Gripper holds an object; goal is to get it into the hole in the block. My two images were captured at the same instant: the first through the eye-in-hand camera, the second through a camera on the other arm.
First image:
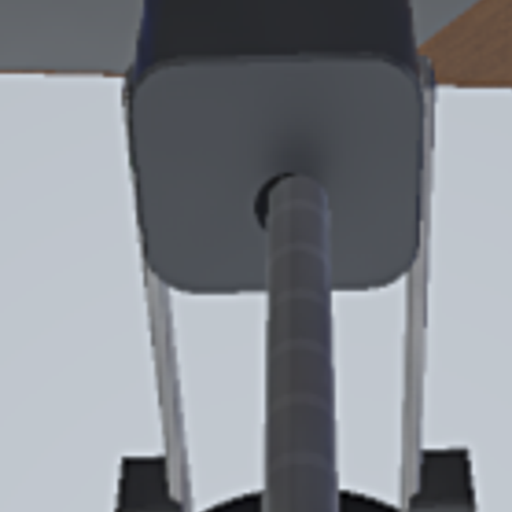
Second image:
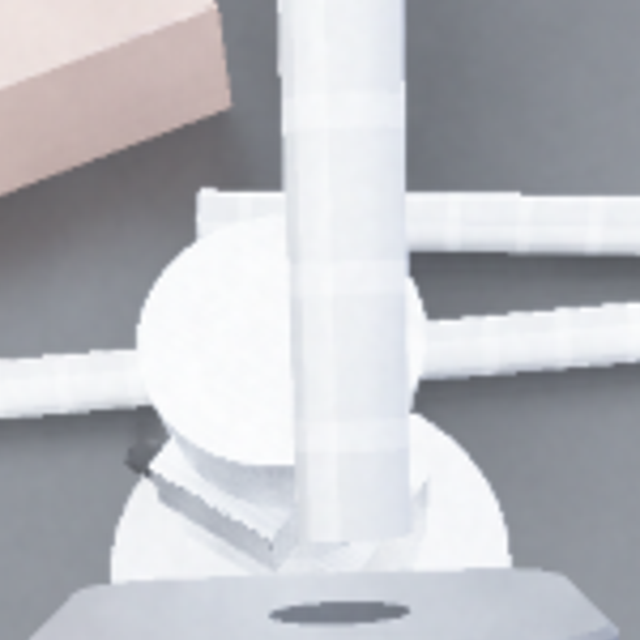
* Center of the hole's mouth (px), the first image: (290, 207)
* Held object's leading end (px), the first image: (298, 203)
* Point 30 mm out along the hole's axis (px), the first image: (290, 317)
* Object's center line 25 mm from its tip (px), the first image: (299, 299)
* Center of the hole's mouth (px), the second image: (339, 612)
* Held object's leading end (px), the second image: (353, 534)
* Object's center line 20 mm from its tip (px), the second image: (347, 264)
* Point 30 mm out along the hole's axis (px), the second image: (327, 198)
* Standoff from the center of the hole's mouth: 5.5 mm
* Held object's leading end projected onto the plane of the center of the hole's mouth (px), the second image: (355, 604)
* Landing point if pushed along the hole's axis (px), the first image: (298, 184)
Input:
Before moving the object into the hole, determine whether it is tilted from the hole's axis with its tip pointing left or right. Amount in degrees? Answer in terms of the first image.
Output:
0°
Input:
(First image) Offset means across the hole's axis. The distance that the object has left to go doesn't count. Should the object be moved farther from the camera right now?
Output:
Yes
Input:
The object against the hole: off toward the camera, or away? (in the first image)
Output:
toward the camera
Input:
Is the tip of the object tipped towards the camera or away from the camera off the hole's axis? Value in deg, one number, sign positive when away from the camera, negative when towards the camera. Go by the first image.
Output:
-1
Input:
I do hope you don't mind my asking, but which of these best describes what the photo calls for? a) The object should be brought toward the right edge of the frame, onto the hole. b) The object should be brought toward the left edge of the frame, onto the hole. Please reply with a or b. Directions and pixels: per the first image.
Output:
b
